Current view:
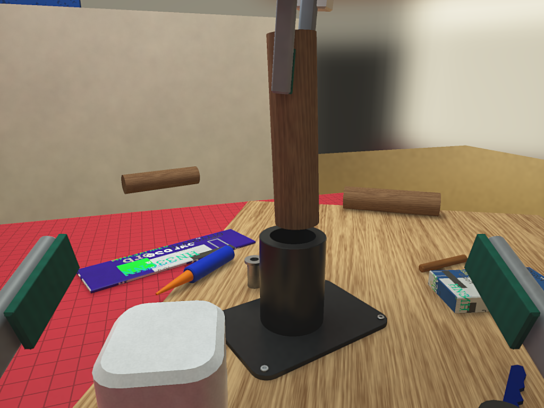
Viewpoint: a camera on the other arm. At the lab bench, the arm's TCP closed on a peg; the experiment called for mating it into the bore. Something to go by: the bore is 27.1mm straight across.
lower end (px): (297, 222)
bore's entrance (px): (292, 235)
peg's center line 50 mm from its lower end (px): (294, 138)
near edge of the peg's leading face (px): (297, 229)
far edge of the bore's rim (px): (293, 227)
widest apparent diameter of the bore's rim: 46 px
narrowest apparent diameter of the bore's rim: 17 px
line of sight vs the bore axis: 69°
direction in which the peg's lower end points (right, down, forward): [0.05, 0.96, 0.28]
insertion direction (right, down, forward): [0.00, 0.96, 0.29]
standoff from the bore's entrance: 4.8 mm
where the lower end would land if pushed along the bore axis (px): (296, 229)
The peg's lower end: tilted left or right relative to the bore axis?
right
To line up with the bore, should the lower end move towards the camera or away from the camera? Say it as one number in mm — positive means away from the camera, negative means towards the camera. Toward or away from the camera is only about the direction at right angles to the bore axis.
-9.7
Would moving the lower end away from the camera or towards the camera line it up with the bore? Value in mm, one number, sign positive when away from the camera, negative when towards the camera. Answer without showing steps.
-9.7
